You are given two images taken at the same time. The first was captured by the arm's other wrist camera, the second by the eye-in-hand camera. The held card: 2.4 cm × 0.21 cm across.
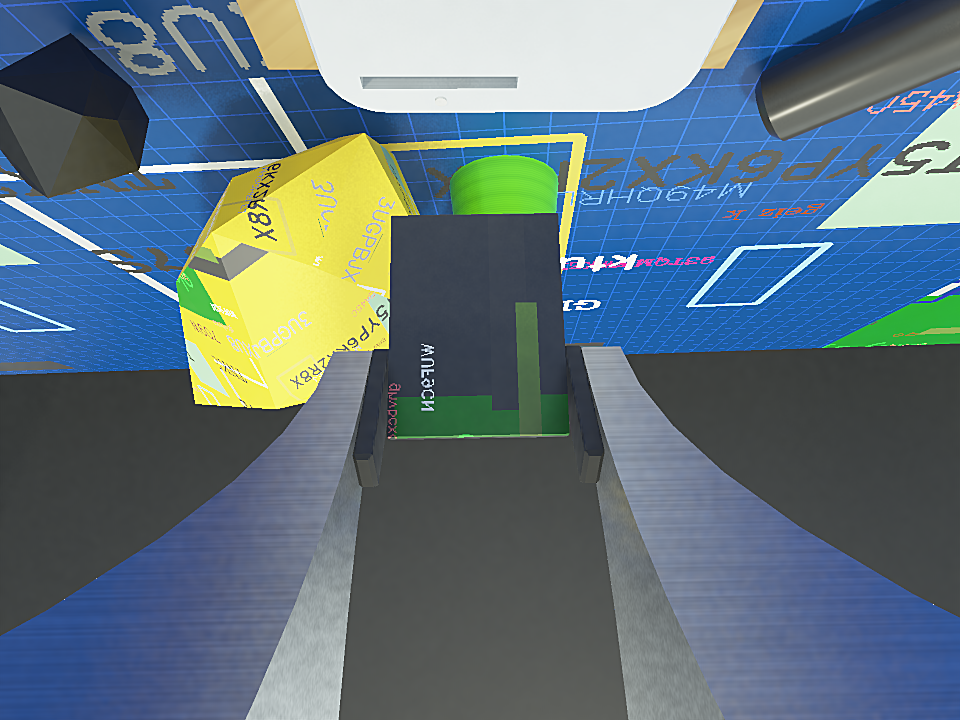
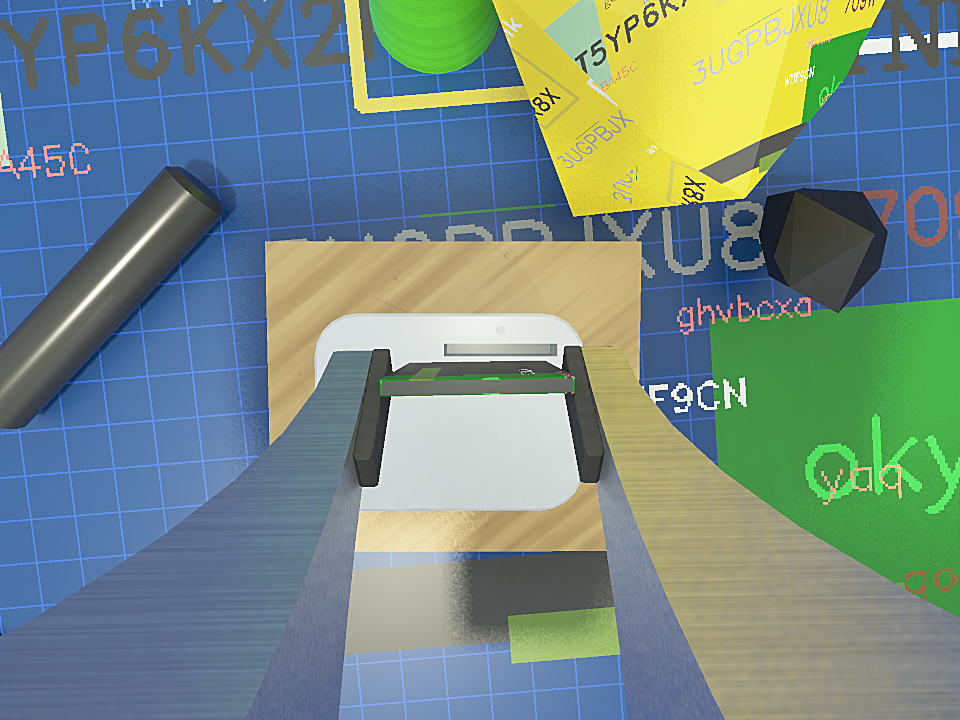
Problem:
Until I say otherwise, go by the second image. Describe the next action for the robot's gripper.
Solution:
Move the held card 5.1 mm right and 2.0 mm up in the image. Then push it straight in.
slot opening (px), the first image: (439, 82)
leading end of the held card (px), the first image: (474, 216)
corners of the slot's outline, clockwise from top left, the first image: (359, 76), (518, 76), (517, 88), (362, 89)
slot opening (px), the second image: (500, 350)
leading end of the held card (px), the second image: (477, 367)
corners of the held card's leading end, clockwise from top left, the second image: (409, 362), (544, 360), (545, 372), (409, 374)
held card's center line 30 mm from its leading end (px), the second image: (477, 384)
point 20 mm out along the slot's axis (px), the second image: (505, 355)
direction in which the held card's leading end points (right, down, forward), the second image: [-0.01, -0.06, 1.00]
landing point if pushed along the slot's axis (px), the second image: (477, 359)
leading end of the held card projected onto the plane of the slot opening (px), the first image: (472, 73)
